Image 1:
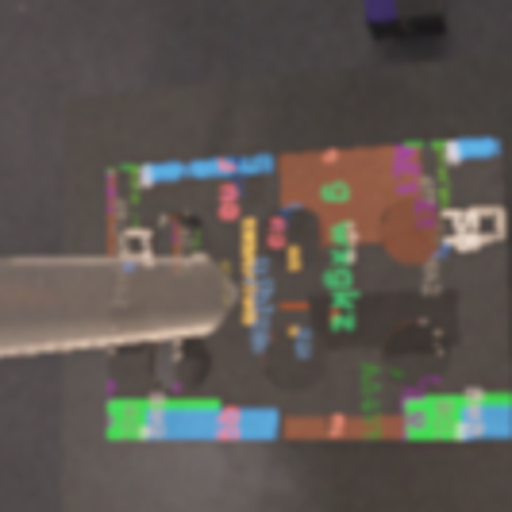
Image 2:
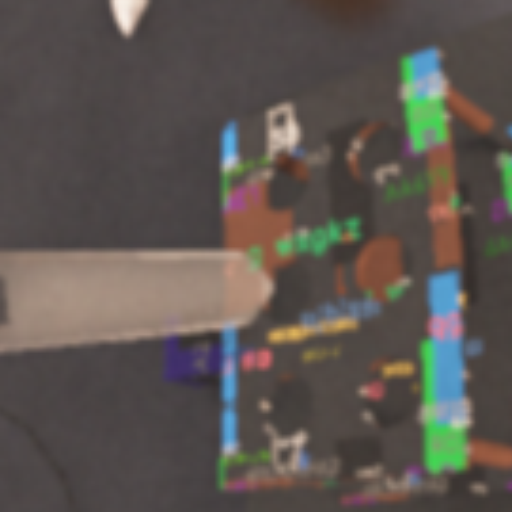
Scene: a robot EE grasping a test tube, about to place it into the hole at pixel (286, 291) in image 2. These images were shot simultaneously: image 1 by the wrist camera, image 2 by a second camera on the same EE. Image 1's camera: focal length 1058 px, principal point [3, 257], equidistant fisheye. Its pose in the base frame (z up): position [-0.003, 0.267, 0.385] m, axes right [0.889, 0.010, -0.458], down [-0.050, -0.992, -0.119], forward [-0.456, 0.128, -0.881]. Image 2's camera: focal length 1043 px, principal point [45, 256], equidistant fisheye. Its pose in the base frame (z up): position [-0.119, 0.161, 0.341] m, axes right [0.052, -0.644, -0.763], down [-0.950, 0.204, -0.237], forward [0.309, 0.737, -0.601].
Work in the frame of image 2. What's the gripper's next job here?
Tilt the test tube's tail end 11° toward the top of the picture and 12° away from the viewer, pivoting on its leading end. Shift the test tube 0.6 mm toward the top of the picture and 16.5 mm away from the viewer. Then slide it straight in.
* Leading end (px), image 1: [230, 293]
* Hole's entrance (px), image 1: [293, 236]
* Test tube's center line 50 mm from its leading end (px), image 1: [74, 302]
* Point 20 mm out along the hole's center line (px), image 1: [273, 223]
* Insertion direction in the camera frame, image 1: [0.46, 0.12, 0.88]
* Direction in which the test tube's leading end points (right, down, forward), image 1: [0.68, 0.00, 0.74]
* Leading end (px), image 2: [265, 287]
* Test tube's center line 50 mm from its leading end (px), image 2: [110, 295]
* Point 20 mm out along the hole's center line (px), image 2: [231, 271]
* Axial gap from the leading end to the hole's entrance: 26.3 mm
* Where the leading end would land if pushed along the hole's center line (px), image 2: [338, 313]
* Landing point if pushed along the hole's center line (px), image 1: [261, 303]
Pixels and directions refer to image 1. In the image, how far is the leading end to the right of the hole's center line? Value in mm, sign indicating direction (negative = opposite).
-7.9
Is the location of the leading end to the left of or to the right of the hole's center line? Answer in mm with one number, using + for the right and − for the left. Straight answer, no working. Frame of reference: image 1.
-7.9
